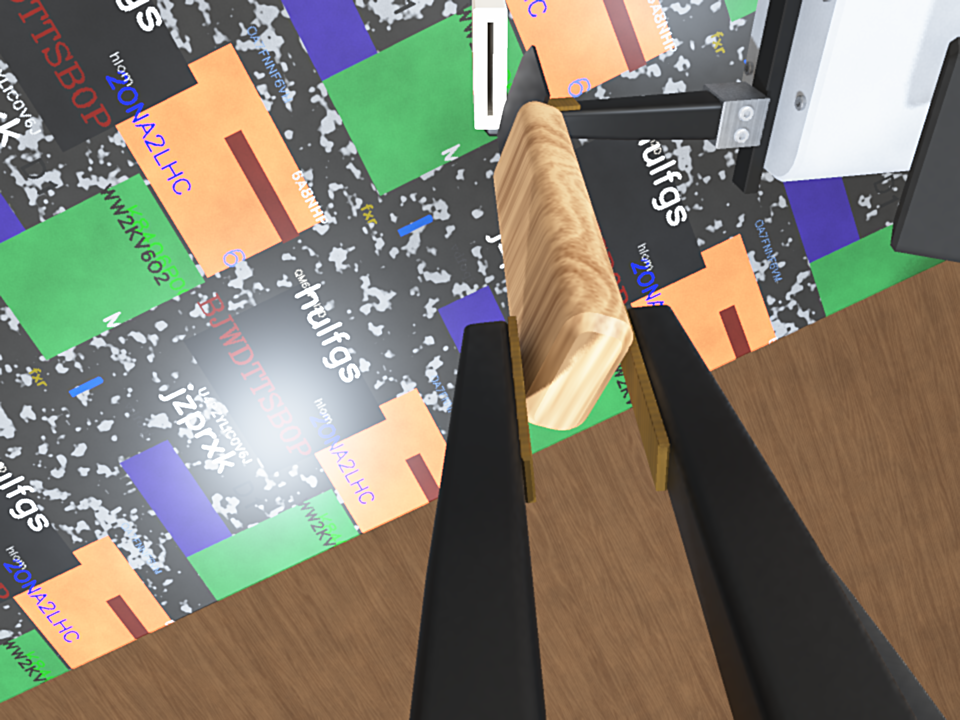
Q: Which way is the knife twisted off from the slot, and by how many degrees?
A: Clockwise, 20°
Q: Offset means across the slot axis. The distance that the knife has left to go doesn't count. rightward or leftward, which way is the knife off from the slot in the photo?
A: rightward
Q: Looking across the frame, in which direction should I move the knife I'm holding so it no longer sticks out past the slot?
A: To the left.
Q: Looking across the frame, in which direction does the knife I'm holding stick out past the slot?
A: To the right.
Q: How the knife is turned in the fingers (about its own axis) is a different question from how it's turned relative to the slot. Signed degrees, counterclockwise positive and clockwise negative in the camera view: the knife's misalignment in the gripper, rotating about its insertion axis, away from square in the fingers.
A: -26°
